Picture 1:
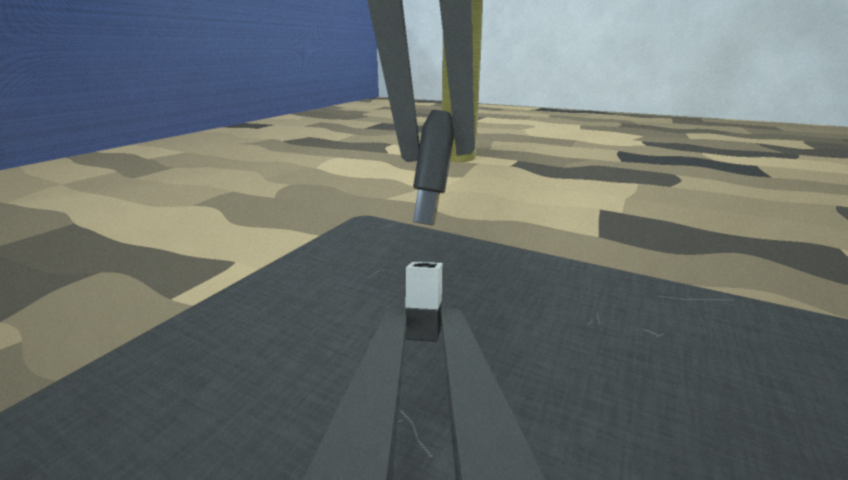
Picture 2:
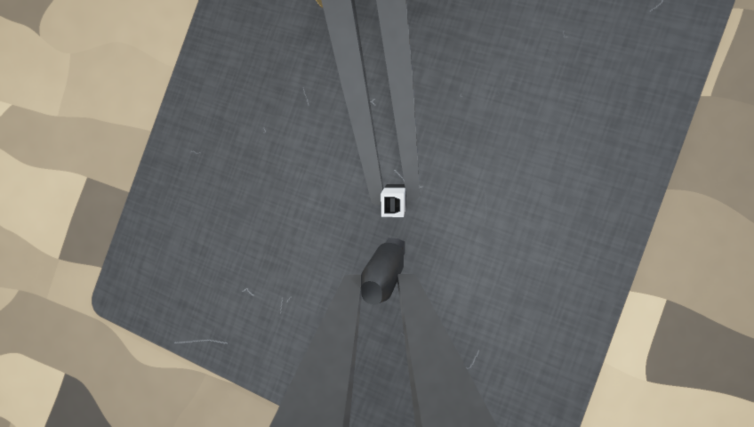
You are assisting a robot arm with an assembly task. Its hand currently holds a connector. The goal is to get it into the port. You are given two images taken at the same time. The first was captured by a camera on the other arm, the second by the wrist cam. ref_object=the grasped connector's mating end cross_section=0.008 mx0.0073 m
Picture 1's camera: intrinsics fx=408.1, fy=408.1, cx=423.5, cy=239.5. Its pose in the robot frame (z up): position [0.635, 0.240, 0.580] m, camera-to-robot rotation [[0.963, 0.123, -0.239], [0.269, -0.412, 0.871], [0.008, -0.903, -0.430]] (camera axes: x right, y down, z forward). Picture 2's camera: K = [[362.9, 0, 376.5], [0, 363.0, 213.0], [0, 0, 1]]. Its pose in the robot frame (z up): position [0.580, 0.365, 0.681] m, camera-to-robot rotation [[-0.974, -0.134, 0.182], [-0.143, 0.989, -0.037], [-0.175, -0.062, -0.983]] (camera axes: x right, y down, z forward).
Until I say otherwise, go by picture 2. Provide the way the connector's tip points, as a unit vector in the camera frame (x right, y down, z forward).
[0.27, -0.32, 0.91]
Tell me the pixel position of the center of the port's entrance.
(392,205)
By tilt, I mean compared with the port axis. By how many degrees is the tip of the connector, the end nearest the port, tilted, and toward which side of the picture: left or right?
7° to the right
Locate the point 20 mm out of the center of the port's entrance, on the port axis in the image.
(388,216)
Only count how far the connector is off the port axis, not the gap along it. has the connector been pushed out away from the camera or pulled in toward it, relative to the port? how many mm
pushed out away from the camera, 14.2 mm
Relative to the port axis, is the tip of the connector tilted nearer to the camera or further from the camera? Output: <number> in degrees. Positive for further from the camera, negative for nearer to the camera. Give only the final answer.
-6
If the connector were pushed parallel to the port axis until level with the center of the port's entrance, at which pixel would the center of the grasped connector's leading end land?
(398,237)
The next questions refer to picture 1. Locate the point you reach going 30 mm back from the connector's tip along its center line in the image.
(437,141)
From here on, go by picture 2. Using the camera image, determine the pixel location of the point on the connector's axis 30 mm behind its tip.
(379,279)
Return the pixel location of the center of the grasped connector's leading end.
(396,246)
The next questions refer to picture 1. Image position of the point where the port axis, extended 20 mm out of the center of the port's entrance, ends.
(425,204)
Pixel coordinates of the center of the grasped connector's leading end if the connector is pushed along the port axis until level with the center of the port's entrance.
(423,257)
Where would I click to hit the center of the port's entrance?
(424,265)
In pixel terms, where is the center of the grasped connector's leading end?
(423,223)
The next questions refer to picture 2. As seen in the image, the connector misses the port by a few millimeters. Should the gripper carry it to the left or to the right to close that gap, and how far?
To the left, 7.1 mm
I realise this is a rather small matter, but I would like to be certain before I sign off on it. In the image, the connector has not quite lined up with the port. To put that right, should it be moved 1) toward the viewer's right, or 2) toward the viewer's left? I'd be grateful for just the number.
2
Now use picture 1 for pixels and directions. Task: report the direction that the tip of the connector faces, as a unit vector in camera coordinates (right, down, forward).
[-0.16, 0.98, 0.07]
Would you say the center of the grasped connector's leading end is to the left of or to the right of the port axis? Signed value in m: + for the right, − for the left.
-0.0006
